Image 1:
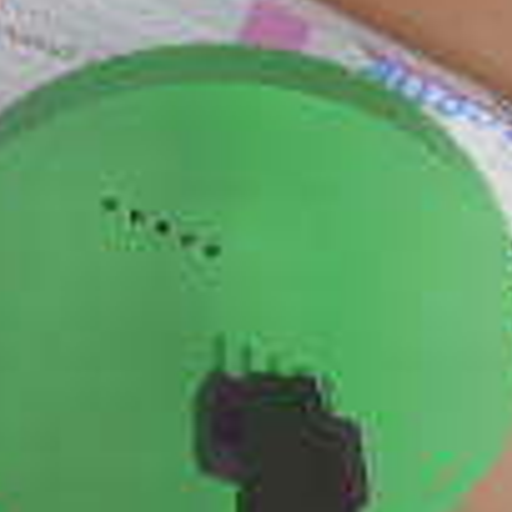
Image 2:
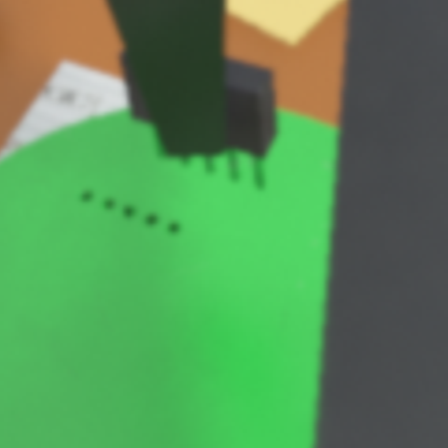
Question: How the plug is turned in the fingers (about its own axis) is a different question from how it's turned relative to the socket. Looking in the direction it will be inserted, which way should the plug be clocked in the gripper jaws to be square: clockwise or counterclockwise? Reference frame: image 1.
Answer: Counterclockwise
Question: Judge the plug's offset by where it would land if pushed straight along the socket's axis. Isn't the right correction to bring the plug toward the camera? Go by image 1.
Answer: Yes
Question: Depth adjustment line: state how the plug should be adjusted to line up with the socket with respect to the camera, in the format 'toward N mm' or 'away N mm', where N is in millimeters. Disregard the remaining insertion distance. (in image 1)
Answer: toward 7.3 mm
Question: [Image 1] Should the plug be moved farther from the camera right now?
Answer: No
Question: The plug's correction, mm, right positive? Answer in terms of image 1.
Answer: -12.6 mm
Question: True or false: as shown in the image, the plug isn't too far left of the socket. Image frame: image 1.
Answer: True
